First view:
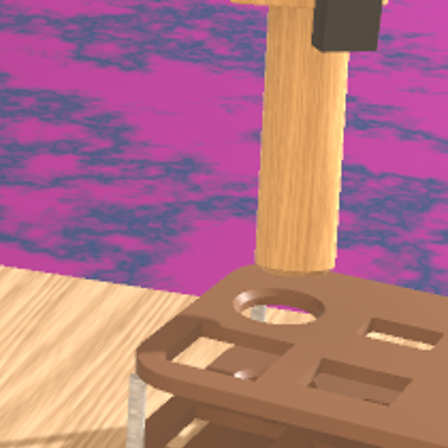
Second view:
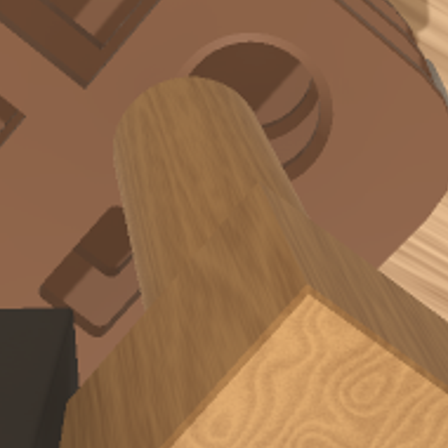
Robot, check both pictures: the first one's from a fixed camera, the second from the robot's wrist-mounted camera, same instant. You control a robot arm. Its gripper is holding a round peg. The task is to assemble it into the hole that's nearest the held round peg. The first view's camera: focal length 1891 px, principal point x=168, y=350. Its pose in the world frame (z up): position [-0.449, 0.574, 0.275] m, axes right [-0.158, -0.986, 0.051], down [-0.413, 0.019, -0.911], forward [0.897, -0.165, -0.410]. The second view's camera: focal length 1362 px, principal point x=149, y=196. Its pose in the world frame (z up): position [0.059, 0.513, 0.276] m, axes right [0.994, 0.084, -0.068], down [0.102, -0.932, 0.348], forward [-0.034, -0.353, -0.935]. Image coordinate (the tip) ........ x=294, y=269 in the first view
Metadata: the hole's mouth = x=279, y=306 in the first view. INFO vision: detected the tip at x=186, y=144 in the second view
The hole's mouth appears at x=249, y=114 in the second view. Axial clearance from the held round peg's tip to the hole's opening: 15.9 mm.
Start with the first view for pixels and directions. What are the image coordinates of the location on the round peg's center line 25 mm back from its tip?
x=299, y=185
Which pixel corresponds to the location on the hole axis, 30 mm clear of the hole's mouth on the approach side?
x=286, y=213
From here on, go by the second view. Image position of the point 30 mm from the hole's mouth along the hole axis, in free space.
x=249, y=172
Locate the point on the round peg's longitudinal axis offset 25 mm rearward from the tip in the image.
x=207, y=204
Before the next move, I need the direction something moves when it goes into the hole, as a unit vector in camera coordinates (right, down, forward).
[0.07, -0.35, 0.94]
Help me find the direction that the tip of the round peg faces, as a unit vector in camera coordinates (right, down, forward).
[-0.10, -0.38, 0.92]
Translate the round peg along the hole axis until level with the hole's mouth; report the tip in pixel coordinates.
x=190, y=115
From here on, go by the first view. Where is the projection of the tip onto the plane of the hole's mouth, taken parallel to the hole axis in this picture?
x=290, y=319
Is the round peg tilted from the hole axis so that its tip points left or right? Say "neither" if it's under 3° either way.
neither
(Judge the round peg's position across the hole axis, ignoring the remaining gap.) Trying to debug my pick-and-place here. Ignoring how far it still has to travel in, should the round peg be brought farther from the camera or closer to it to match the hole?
Farther
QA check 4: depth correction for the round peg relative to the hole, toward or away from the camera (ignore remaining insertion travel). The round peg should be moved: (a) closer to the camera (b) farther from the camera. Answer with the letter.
b
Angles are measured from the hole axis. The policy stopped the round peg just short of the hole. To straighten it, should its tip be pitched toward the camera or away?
Its tip should be pitched away from the camera.
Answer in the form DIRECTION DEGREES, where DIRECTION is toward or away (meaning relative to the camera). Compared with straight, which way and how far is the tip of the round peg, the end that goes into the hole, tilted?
toward 9.6
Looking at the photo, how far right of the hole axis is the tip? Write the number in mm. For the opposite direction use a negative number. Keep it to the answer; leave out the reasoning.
4
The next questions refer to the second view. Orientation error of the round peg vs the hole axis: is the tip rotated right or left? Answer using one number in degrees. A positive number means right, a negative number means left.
-9.6
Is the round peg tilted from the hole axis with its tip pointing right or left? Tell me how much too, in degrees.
9.6° left
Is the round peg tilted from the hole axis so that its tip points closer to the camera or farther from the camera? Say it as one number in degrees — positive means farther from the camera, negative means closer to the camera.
-1.4
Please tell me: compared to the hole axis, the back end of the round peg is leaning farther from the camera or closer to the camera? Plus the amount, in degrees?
1.4° farther
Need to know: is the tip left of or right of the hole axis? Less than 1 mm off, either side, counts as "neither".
Left
